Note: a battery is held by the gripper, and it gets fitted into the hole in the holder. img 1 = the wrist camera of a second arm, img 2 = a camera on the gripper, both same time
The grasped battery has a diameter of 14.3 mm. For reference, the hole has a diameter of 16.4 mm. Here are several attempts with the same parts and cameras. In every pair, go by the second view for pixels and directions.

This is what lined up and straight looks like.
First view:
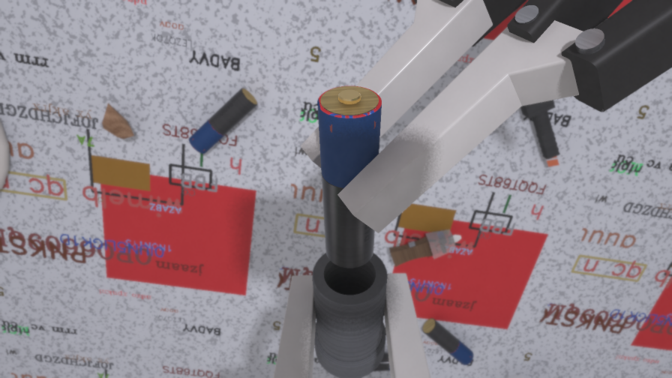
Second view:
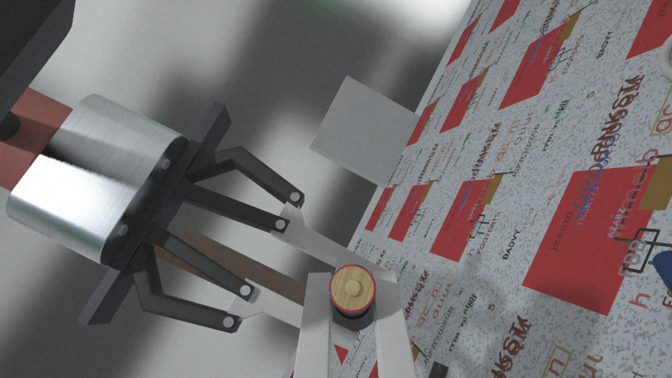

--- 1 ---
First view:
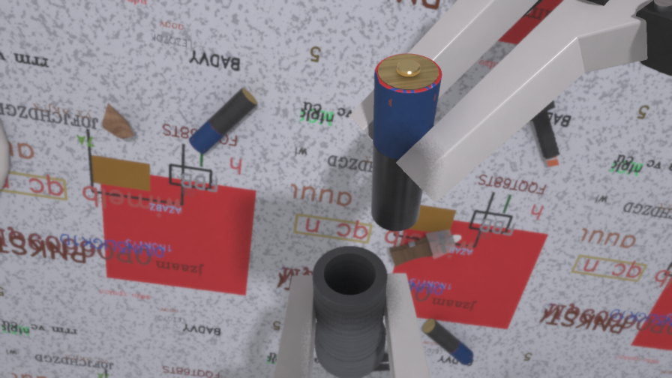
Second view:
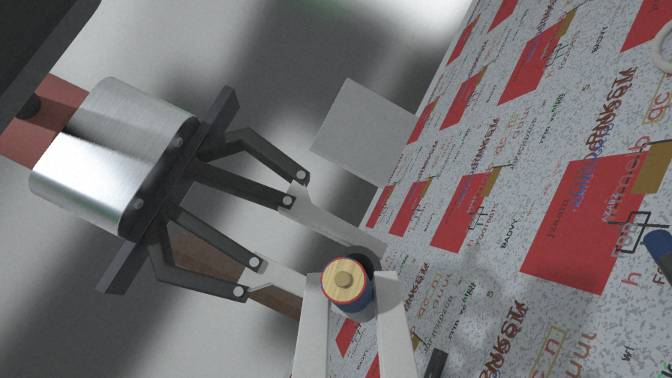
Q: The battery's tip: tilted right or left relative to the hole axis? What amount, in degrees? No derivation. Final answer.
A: 7° right
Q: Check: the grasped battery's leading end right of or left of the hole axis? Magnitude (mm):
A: 1.9 mm right
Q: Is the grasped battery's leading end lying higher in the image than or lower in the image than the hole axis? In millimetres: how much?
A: 16.2 mm lower
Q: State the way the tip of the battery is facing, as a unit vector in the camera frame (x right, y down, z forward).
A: [0.16, 0.40, 0.90]

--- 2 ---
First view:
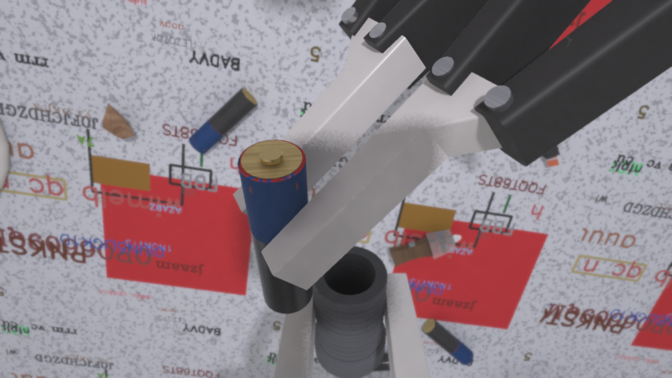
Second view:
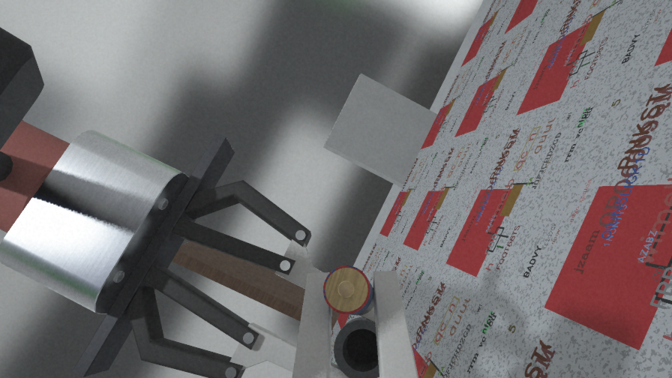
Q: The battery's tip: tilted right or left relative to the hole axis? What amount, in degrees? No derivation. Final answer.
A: 3° right
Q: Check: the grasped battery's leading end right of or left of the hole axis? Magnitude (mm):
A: 1.2 mm left
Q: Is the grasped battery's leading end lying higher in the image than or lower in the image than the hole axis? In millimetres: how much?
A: 20.6 mm higher
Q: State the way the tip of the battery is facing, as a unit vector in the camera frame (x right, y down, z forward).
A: [0.11, 0.29, 0.95]

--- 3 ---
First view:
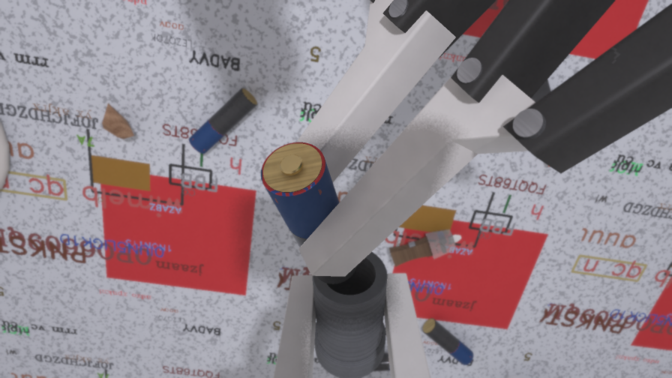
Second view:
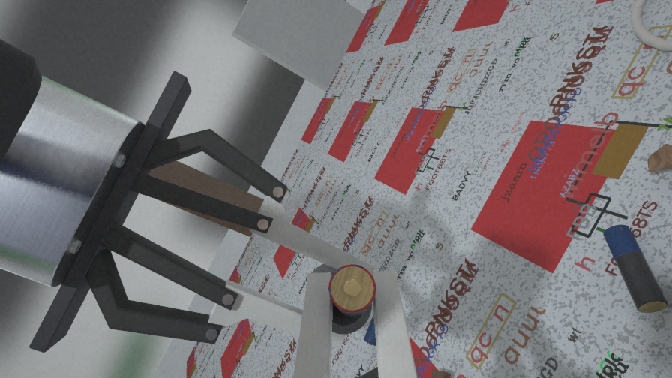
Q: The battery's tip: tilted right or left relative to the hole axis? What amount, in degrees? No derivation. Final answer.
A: 10° right
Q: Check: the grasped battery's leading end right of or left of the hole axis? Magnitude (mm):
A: 2.6 mm right
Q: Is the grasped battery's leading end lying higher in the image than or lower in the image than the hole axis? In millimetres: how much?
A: 3.8 mm higher
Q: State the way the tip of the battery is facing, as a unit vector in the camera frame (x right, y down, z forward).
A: [0.03, 0.31, 0.95]
